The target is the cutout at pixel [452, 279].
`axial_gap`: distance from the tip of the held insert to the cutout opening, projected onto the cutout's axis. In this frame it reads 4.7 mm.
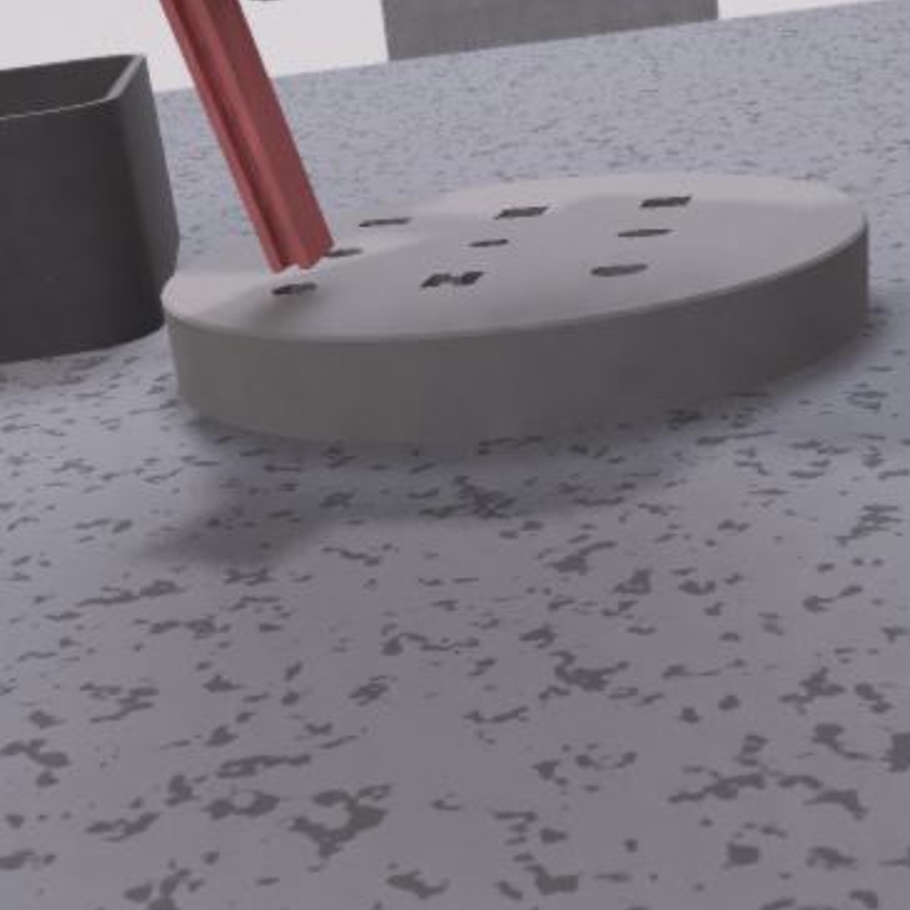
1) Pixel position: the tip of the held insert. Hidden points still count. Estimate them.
[304, 260]

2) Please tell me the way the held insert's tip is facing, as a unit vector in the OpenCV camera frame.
[0.31, 0.77, 0.56]

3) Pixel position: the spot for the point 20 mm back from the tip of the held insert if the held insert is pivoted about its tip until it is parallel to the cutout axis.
[284, 134]

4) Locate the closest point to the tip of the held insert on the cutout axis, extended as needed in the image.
[448, 250]

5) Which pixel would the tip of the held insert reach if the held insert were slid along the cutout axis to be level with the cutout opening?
[308, 288]

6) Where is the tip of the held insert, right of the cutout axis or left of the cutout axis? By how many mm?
24 mm left

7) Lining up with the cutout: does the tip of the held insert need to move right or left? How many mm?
24 mm right

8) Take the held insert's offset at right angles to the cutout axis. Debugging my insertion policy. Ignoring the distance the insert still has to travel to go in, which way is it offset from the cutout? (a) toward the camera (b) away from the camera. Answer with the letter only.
b

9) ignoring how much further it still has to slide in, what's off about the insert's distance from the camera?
it's too far

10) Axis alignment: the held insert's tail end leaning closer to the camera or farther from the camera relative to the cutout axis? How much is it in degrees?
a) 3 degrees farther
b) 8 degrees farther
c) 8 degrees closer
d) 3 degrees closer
c

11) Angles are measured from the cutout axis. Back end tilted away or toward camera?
toward

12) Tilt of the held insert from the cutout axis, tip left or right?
right

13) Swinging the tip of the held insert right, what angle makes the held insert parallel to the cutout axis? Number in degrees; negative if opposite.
-12
